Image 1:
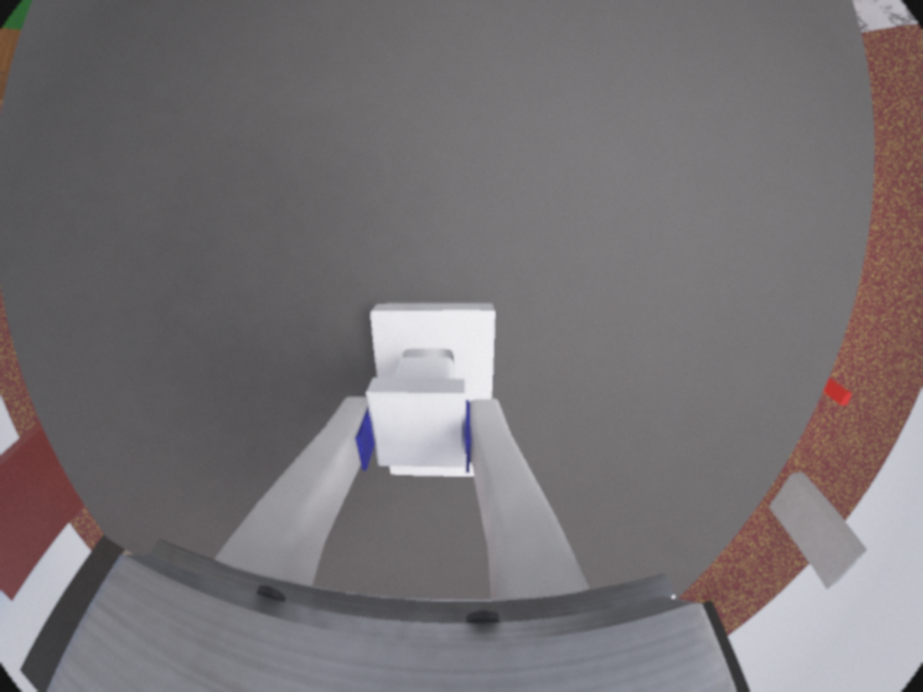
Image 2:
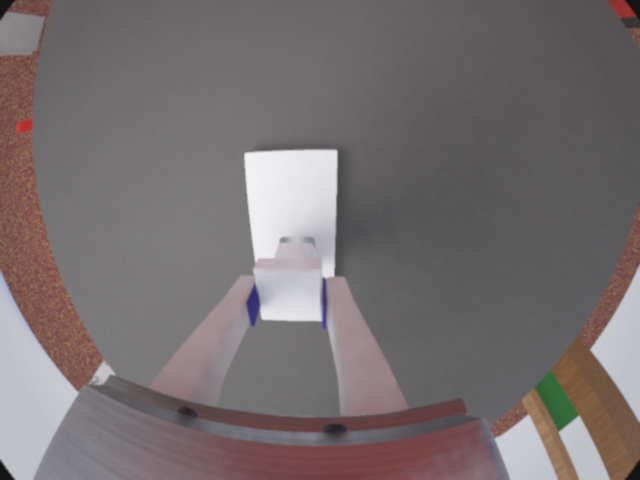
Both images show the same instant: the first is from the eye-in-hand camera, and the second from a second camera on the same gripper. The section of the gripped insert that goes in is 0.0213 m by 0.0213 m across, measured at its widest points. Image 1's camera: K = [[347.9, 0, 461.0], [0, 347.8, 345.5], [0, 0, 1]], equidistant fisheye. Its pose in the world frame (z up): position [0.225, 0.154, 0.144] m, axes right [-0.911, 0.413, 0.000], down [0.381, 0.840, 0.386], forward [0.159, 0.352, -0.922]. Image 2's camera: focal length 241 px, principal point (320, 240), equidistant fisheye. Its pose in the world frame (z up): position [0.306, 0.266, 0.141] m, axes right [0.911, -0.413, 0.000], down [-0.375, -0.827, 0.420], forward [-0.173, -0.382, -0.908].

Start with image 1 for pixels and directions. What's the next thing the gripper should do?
It's lined up and straight, so guide it straight in.
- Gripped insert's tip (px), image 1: (427, 381)
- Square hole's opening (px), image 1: (428, 371)
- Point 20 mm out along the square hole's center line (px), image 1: (424, 395)
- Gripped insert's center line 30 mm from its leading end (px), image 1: (419, 424)
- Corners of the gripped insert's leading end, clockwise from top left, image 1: (399, 357), (453, 357), (453, 403), (403, 403)
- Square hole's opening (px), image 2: (297, 252)
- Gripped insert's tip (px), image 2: (296, 259)
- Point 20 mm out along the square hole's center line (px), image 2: (294, 270)
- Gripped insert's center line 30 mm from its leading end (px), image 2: (290, 290)
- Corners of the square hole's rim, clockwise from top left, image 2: (278, 236), (315, 236), (315, 268), (281, 268)
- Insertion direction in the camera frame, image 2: [0.00, -0.42, 0.91]
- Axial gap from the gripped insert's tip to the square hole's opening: 8.6 mm
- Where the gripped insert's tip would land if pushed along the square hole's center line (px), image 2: (297, 252)
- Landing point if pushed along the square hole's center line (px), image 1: (428, 371)
